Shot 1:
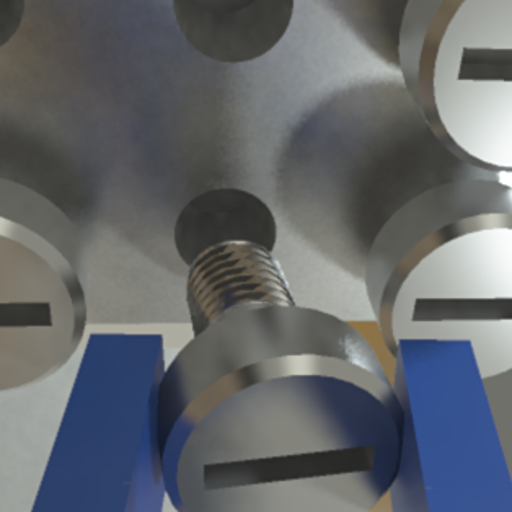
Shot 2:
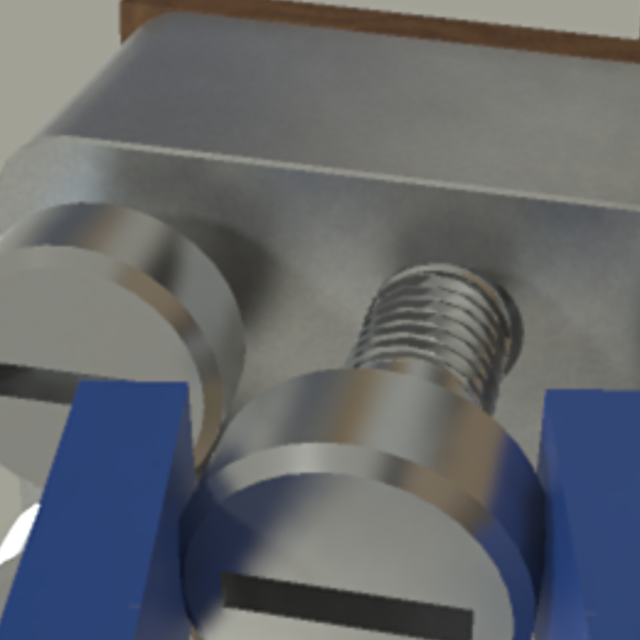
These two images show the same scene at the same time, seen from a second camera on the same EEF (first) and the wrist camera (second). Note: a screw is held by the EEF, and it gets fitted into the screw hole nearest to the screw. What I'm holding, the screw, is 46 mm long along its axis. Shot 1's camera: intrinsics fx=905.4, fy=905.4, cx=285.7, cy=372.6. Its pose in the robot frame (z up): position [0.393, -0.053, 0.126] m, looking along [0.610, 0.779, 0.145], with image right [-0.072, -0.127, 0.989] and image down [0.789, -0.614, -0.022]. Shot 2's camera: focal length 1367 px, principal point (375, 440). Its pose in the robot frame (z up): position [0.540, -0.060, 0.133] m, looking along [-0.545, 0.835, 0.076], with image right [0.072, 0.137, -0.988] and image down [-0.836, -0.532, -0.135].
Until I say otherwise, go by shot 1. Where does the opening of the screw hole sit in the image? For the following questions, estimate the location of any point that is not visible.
(225, 235)
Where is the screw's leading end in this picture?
(233, 281)
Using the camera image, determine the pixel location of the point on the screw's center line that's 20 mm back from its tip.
(254, 350)
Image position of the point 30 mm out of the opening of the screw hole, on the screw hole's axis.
(242, 342)
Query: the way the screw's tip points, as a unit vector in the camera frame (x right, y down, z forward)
[-0.20, -0.57, 0.80]
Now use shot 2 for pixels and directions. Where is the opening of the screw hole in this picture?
(449, 332)
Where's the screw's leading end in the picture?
(440, 325)
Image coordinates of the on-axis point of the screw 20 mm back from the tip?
(405, 429)
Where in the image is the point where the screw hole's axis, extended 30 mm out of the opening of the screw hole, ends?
(420, 479)
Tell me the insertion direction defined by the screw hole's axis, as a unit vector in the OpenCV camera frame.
[0.14, -0.53, 0.84]
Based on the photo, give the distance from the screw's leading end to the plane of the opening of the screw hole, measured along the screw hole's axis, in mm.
7.1
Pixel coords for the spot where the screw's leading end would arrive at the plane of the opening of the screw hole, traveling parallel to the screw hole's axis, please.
(446, 296)
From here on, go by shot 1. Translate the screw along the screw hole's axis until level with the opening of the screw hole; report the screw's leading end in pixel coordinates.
(229, 259)
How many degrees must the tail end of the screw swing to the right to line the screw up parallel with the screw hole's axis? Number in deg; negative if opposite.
-4
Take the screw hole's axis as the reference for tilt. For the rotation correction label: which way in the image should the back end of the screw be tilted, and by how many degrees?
Left, 4°
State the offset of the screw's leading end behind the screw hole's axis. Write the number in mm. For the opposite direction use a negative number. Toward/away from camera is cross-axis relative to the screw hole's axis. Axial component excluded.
4.6
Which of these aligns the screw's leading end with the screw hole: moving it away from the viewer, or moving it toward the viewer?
Toward
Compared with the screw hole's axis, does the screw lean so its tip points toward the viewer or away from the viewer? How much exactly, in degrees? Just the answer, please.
2° away
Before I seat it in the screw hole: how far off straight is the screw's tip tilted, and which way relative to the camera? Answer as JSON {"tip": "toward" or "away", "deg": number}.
{"tip": "away", "deg": 2}
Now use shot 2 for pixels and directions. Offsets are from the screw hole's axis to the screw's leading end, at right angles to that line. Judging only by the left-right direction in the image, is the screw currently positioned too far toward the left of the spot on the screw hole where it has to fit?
Yes
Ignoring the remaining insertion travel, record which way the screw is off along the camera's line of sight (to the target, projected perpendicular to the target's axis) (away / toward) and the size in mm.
Toward, 4.5 mm
